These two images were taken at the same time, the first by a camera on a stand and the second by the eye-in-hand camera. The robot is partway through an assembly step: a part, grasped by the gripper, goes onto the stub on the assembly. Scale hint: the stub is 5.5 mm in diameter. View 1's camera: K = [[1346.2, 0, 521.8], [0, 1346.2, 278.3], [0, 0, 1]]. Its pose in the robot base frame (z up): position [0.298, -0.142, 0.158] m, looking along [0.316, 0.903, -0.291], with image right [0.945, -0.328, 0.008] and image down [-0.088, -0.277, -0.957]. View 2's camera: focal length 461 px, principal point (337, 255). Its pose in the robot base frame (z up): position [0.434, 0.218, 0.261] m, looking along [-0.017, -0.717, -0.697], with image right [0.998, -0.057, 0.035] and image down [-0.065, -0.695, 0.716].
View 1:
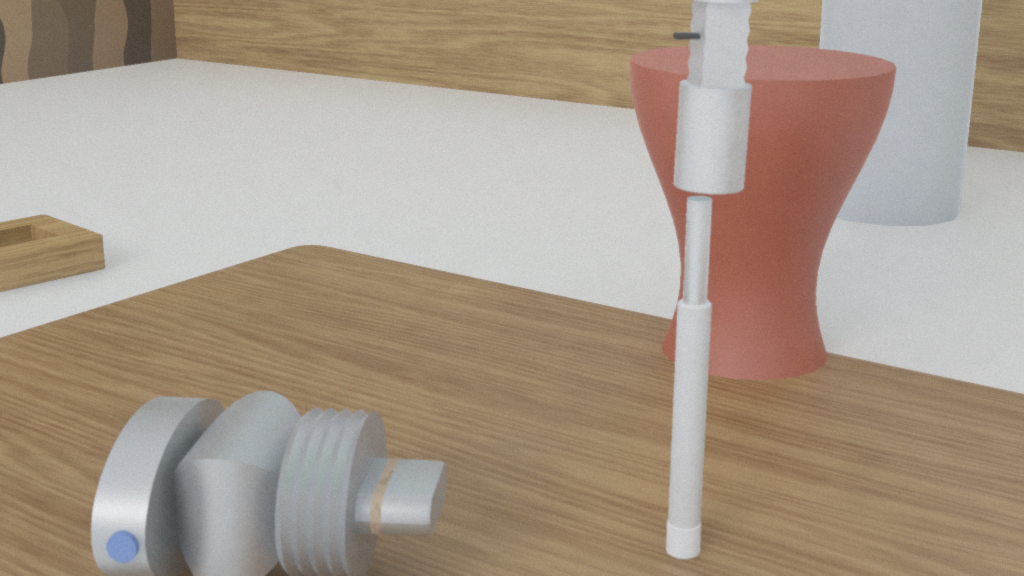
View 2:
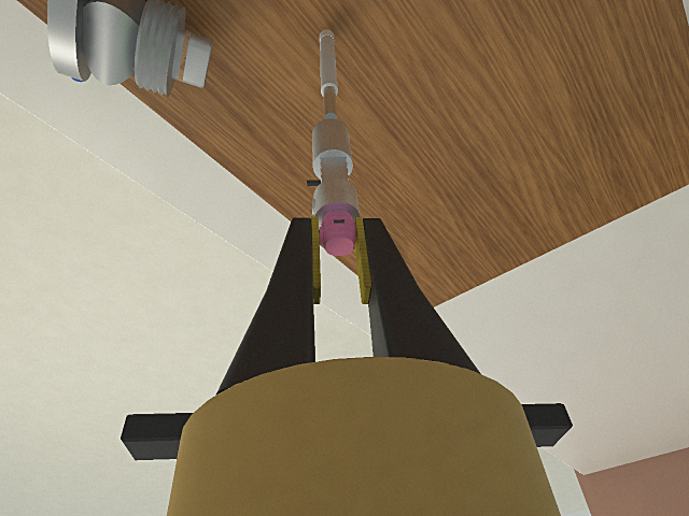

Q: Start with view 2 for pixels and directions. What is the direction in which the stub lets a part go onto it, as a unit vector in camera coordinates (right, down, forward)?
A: [-0.03, -0.72, 0.70]

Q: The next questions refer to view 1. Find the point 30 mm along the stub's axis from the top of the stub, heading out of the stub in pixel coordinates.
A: (706, 64)

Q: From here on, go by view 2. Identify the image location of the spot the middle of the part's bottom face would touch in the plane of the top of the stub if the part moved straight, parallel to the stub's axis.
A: (330, 130)

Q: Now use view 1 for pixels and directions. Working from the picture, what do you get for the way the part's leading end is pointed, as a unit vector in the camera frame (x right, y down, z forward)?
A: [-0.03, 0.96, 0.29]

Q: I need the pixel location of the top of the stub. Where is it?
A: (699, 198)

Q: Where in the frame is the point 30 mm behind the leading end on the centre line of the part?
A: (718, 49)

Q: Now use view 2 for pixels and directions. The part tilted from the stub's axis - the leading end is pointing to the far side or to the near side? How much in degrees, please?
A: 0°

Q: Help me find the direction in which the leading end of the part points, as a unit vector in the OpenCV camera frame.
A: [-0.06, -0.72, 0.69]

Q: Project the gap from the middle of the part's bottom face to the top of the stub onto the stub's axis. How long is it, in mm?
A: 3.9 mm

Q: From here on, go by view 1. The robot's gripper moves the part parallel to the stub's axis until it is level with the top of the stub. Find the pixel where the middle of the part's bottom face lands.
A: (707, 204)

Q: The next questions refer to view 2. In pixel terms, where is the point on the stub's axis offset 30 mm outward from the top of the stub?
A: (332, 160)

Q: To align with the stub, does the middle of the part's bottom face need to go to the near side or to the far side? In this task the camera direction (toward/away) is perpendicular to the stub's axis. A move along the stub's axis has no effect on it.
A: Near side

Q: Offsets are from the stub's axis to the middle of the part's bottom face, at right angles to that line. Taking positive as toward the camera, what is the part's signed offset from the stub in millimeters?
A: -5.1 mm

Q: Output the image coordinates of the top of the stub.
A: (330, 118)

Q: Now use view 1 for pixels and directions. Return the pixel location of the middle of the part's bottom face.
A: (708, 186)

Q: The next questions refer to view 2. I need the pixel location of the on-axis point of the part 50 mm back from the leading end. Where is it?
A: (336, 213)

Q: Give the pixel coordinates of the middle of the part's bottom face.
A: (330, 134)

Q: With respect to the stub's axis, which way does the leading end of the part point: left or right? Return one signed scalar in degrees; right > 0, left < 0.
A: -1

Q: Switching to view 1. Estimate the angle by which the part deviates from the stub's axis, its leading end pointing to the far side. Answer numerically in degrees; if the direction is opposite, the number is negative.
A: 0
